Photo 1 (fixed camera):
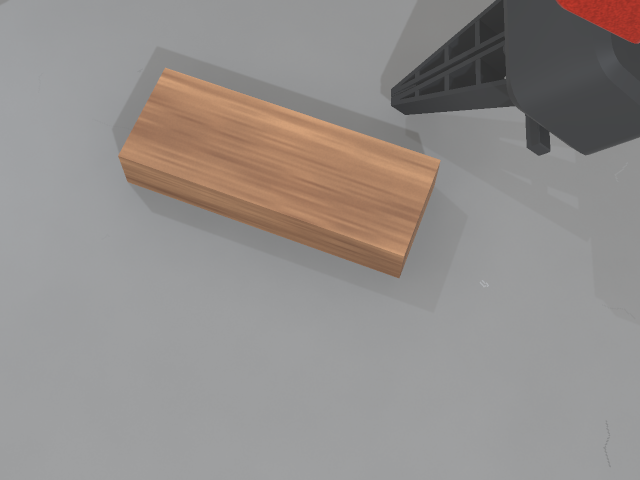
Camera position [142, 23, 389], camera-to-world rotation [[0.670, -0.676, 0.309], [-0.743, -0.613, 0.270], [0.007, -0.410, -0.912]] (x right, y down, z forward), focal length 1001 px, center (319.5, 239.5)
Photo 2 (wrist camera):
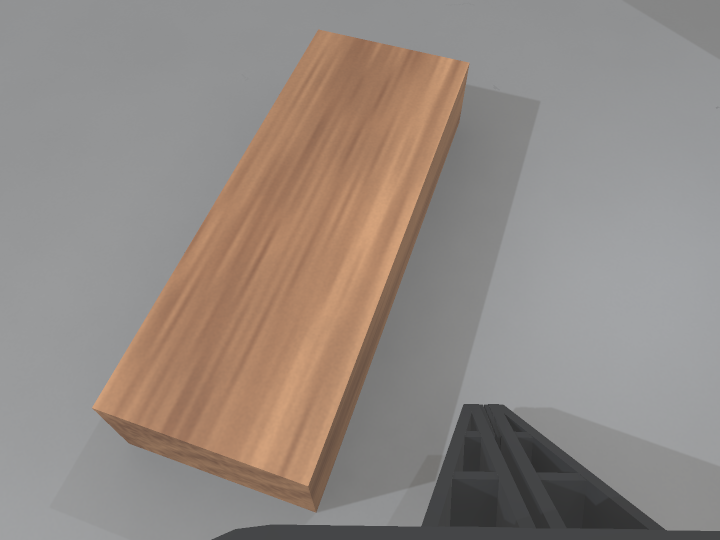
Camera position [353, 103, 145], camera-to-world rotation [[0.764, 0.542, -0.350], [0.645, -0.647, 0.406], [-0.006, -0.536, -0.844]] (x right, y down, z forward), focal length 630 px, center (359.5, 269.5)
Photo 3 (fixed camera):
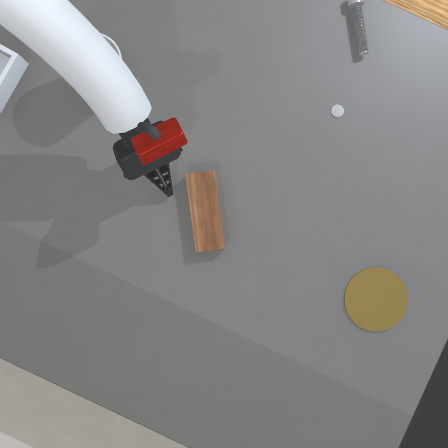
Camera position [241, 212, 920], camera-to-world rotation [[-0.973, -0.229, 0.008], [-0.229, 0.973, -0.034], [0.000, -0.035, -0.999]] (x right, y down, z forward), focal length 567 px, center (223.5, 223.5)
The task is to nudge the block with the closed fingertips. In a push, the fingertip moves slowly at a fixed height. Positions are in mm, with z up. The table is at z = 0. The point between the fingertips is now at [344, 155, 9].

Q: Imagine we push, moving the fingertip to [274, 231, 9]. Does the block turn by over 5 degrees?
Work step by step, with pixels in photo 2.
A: The push goes from [482, 425] to [433, 97].
In photo 2, it goes mostly up.
The center of mass is at [317, 232]. Projected to the push's height, it's at [318, 238].
The push's line passes right of the center of mass.
Pushing up, right of the center of mass, turns it counterclockwise.
Answer: Yes
